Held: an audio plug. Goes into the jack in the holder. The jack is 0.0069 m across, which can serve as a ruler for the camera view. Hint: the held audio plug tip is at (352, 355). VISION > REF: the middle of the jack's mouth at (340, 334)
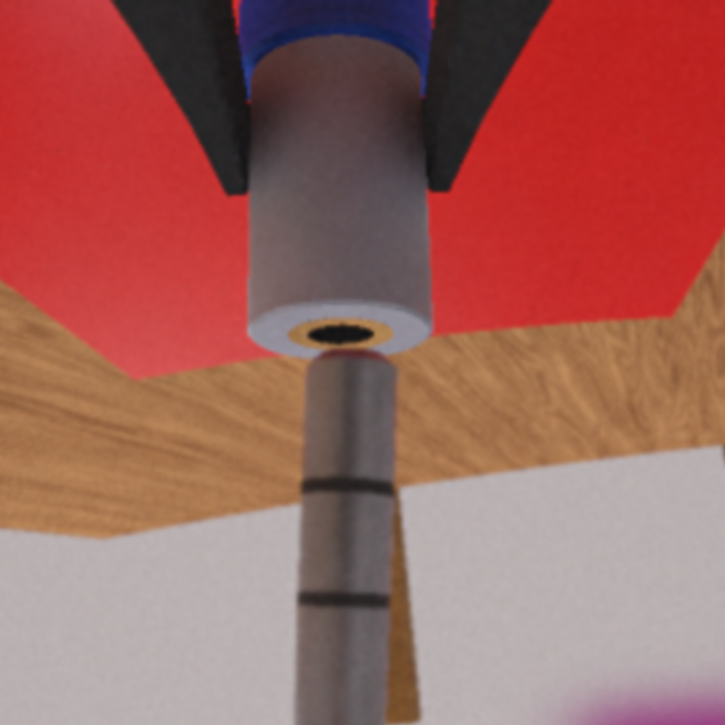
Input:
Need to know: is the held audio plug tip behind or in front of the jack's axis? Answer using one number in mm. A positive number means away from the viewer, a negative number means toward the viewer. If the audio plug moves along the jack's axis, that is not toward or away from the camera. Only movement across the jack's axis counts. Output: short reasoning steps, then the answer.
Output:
Tip at (352, 355), jack at (340, 334)
Gap along the axis ≈ 11.2 mm
Pushed straight in, it lands at (349, 211)
Its miss has a component of 119.7 px toward the viewer
Scale that way ≈ 4.1 px/mm
Offset = 119.7 / 4.1 = 29.2 mm
Final answer: -29.2
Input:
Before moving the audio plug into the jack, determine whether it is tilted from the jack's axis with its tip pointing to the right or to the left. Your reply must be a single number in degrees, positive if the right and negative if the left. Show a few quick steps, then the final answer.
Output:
Tip at (352, 355)
20 mm back along its center line: (342, 643)
If it were straight, that would be at (358, 644)
The difference has a component of 16.0 px to the left
At about 14.75 px/mm, that's 16.0 / 14.75 = 1.1 mm
Its back end leans asin(1.1 / 20) = 3° that way, so its tip points to the right
Final answer: +3
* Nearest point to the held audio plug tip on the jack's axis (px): (342, 440)
